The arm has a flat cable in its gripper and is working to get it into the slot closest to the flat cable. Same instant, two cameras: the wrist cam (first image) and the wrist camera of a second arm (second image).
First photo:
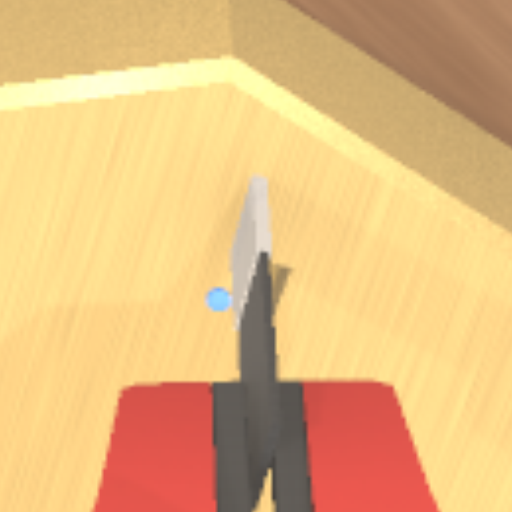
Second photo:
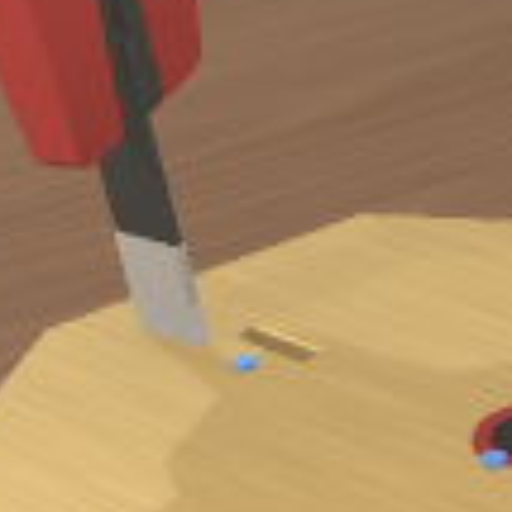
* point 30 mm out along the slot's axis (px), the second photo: [215, 32]

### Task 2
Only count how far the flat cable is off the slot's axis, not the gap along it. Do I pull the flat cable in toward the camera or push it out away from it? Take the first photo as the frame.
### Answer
Push it out away from the camera, 9 mm.

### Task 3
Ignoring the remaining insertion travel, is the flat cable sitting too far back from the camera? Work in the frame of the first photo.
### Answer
No.
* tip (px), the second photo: [175, 335]

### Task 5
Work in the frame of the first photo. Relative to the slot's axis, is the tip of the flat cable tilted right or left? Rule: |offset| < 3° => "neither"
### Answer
neither
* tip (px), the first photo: [248, 214]

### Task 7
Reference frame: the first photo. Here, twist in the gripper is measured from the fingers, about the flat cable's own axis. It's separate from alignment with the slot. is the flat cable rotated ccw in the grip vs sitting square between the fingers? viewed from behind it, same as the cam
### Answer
no
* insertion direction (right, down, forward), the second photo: [0.13, 0.88, 0.45]
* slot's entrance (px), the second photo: [277, 342]

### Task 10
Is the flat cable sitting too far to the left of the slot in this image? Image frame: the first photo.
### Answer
Yes

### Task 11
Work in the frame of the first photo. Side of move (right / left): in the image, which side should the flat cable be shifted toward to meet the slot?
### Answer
Right
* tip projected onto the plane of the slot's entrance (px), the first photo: [248, 212]
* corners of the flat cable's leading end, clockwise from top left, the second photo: [140, 329], [150, 322], [210, 340], [200, 347]
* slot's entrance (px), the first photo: [266, 307]
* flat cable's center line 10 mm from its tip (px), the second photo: [148, 237]
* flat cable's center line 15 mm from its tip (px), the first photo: [255, 333]
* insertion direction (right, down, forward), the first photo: [-0.02, -0.40, 0.92]
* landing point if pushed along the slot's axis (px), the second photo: [175, 337]

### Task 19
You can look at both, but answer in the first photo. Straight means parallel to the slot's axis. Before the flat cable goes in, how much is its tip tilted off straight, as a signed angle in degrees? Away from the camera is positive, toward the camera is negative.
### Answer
+2°

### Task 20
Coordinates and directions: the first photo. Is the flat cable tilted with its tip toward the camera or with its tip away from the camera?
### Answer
It's tilted 2° with its tip away from the camera.

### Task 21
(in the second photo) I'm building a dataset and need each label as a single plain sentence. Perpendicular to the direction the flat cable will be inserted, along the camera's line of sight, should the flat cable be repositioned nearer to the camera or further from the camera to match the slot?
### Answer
It should be repositioned nearer to the camera.

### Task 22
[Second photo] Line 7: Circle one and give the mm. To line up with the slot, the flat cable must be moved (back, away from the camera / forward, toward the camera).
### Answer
Forward, toward the camera, 4 mm
